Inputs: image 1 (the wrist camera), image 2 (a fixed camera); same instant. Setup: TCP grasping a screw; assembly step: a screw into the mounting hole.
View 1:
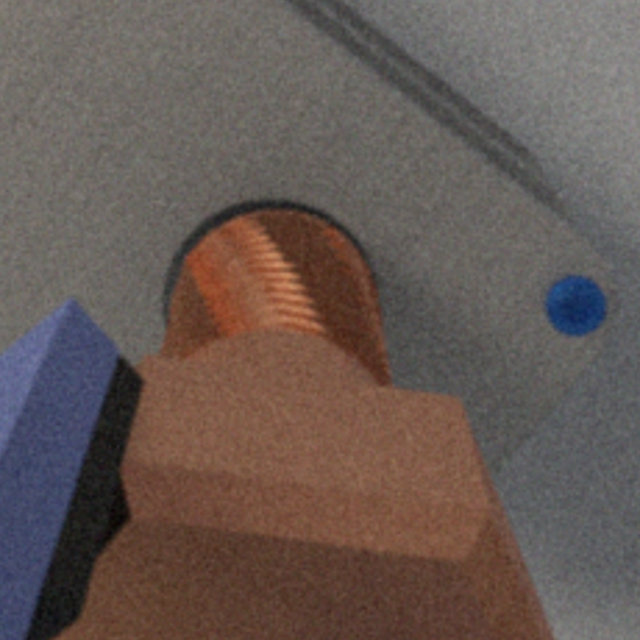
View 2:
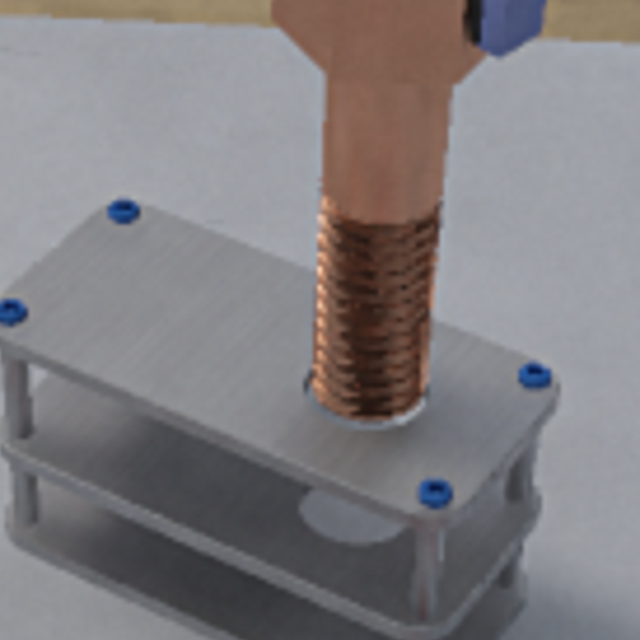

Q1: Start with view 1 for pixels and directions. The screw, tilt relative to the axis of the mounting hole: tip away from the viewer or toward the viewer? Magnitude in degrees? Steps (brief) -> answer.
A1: Tip at [276, 304]
50 mm back along its center line: [269, 504]
If it were straight, that would be at [272, 507]
The difference has a component of 3.2 px toward the viewer
At about 13.46 px/mm, that's 3.2 / 13.46 = 0.2 mm
Its tail end leans asin(0.2 / 50) = 0° that way
=> 0 degrees
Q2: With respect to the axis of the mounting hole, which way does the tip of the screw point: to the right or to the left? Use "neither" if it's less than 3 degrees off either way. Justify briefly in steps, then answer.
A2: Tip at [276, 304]
50 mm back along its center line: [269, 504]
If it were straight, that would be at [272, 507]
The difference has a component of 3.5 px to the left
At about 14.45 px/mm, that's 3.5 / 14.45 = 0.2 mm
Its tail end leans asin(0.2 / 50) = 0° that way
=> neither
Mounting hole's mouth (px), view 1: [271, 304]
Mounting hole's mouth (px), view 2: [365, 389]
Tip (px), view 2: [368, 387]
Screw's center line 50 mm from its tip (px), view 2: [385, 132]
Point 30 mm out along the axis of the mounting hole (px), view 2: [376, 243]
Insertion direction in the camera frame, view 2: [-0.03, 0.63, 0.78]
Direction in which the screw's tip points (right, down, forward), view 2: [-0.02, 0.63, 0.77]
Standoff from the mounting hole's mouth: 0.2 mm
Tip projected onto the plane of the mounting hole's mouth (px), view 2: [368, 388]
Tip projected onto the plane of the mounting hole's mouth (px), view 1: [276, 304]
